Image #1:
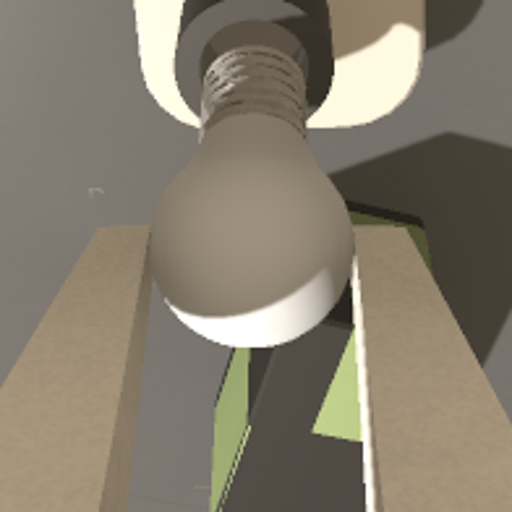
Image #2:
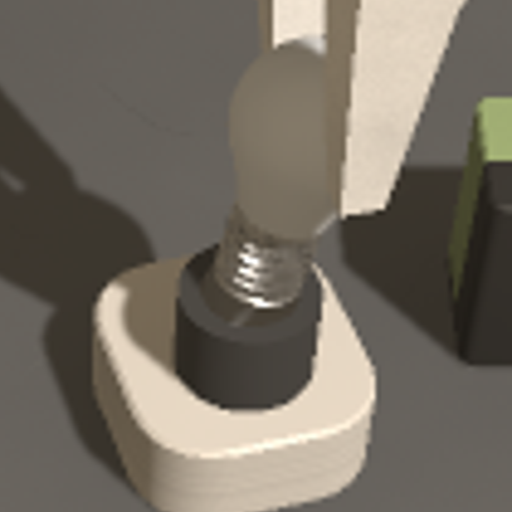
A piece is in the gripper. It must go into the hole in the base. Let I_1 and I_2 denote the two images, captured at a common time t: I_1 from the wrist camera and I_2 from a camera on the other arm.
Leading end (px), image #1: (254, 82)
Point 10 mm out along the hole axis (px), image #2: (255, 242)
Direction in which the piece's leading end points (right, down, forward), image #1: [0.00, -0.75, 0.67]

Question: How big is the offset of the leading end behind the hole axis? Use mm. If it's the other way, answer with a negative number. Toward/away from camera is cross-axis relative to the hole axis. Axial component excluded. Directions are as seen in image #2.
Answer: 0
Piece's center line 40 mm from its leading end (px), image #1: (250, 317)

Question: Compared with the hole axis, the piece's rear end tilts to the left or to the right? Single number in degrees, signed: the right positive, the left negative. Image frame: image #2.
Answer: 11
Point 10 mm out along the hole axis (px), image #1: (252, 105)
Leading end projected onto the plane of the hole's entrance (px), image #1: (254, 73)
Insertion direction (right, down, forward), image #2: [-0.02, 0.65, 0.76]
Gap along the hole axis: 2 mm
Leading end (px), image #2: (256, 277)
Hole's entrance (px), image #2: (250, 290)
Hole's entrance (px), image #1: (253, 69)
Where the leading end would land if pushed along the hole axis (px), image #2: (255, 289)
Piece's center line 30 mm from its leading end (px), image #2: (315, 119)

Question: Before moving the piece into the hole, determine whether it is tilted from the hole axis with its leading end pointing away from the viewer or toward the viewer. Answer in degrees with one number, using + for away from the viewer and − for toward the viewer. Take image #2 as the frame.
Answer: -5

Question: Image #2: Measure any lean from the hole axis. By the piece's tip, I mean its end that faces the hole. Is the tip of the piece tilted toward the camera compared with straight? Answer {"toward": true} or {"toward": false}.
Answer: {"toward": true}

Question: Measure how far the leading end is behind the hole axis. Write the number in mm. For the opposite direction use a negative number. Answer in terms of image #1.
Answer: 1

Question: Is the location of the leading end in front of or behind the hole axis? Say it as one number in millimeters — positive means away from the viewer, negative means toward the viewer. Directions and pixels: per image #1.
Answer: 1

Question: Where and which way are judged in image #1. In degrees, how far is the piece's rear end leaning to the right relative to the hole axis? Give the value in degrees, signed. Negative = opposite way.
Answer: 1
